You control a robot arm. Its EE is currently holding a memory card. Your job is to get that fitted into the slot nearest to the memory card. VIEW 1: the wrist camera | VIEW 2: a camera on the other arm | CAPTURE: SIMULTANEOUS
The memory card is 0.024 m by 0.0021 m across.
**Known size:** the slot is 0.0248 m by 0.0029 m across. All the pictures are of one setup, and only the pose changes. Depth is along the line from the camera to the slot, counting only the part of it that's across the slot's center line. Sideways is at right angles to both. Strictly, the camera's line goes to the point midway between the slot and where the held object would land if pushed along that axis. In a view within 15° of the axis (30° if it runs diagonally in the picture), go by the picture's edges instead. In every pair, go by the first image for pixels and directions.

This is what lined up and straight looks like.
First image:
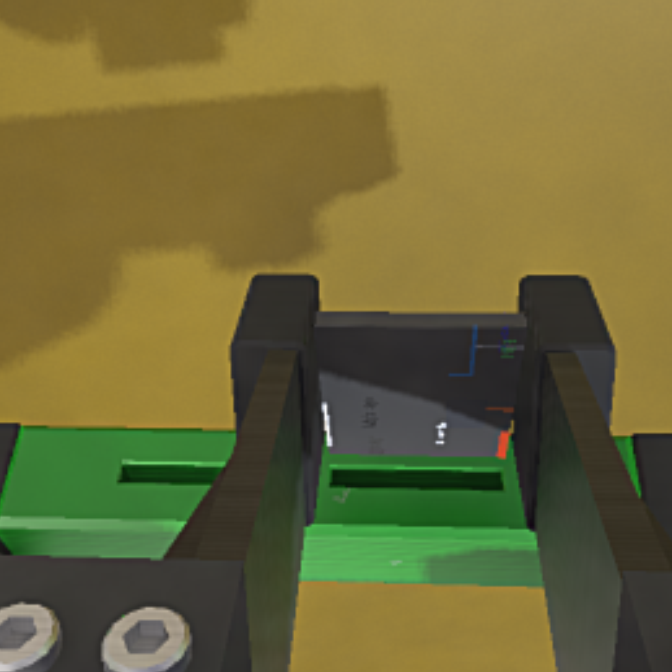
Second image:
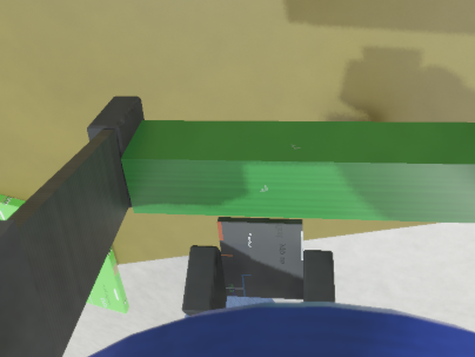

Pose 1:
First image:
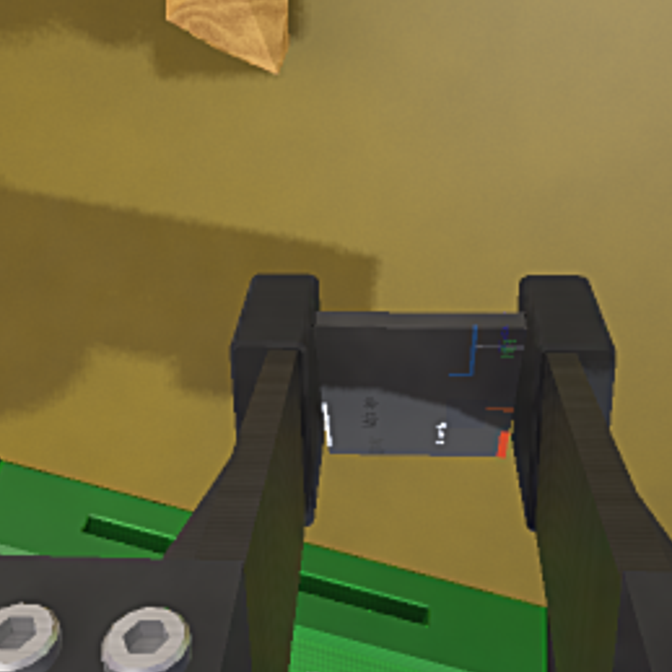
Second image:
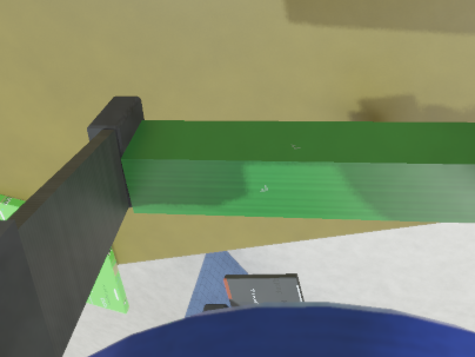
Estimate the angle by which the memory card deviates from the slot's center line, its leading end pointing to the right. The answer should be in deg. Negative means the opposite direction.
9.0
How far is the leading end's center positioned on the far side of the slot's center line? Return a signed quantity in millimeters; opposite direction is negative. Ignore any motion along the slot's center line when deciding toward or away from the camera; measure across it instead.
2.2
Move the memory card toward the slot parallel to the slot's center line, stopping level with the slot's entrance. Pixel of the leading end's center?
(363, 586)
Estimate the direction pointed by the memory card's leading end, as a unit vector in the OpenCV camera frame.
[0.05, 0.67, 0.74]

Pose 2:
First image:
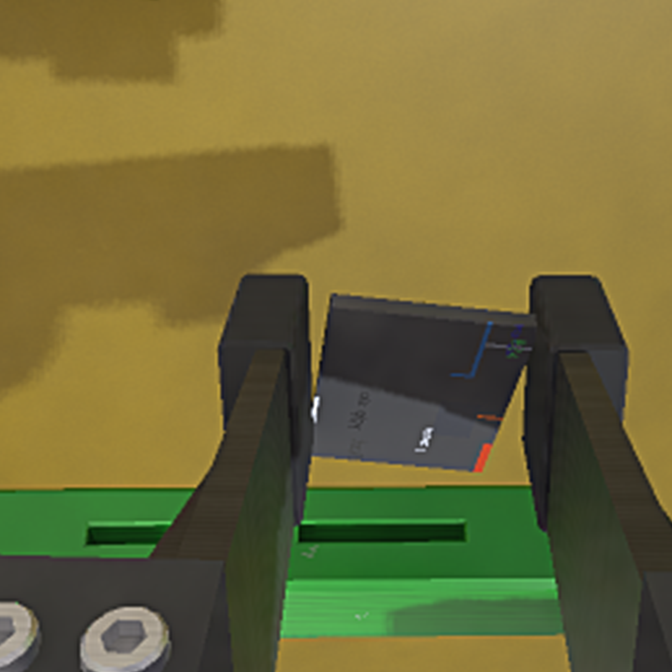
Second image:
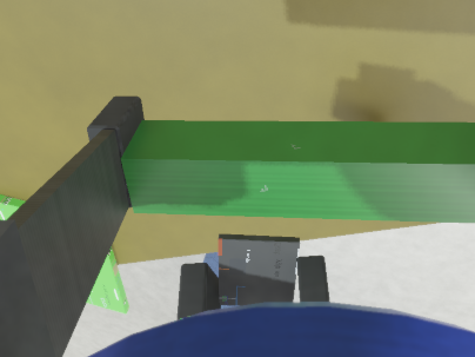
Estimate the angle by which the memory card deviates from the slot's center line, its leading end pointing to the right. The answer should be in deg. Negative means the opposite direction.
-4.8
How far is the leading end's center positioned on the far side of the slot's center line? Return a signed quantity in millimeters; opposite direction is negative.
2.1
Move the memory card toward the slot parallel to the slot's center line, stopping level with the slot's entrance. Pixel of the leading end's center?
(386, 518)
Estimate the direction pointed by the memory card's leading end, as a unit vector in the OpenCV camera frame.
[-0.11, 0.72, 0.68]

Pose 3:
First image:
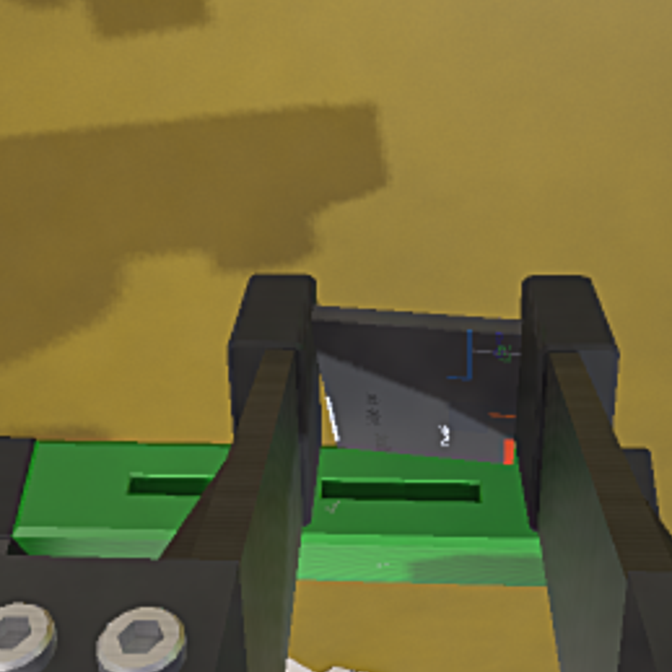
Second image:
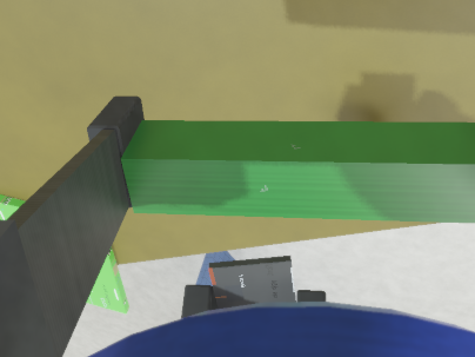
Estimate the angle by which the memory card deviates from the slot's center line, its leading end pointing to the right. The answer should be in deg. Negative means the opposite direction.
3.0
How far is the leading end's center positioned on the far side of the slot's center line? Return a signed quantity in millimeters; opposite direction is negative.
-3.0
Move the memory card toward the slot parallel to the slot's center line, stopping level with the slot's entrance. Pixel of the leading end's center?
(421, 509)
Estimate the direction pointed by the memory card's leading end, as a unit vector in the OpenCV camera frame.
[0.10, 0.67, 0.74]
